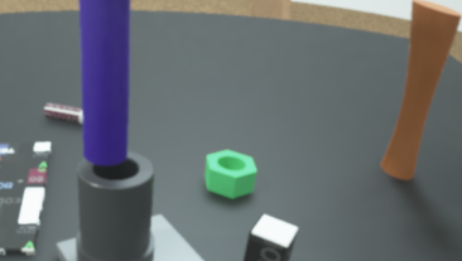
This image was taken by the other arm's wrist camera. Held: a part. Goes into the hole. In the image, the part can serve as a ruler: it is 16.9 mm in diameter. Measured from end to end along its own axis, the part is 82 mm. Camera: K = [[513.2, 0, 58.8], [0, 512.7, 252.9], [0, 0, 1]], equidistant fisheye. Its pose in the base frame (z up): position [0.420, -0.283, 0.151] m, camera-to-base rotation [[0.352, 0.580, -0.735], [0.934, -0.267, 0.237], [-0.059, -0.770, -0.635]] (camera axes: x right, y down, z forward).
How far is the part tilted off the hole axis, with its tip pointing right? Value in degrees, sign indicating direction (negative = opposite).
-1
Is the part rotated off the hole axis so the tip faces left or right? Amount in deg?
1 deg left
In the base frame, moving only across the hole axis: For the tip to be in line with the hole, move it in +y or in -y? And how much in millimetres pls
2.2 mm +y
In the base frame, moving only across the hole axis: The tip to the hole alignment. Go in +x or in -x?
+x
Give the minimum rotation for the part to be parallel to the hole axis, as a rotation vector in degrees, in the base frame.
[0, -1, 0]
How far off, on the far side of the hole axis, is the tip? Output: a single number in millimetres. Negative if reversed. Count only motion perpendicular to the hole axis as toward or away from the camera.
3.2
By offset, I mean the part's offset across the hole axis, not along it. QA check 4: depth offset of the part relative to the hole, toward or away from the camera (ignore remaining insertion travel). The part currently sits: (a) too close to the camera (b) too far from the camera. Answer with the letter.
b
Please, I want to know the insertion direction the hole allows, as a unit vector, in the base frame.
[0.00, 0.00, -1.00]
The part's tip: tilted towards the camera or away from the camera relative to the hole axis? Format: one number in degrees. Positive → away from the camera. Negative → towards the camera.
1
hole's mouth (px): (115, 167)
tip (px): (105, 154)
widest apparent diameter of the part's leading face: 44 px
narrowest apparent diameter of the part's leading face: 22 px
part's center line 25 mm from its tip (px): (105, 94)
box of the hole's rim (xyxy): [92, 156, 138, 179]
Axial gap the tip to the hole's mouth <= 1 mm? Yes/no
no
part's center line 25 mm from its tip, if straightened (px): (104, 93)
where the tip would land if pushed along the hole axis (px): (105, 163)
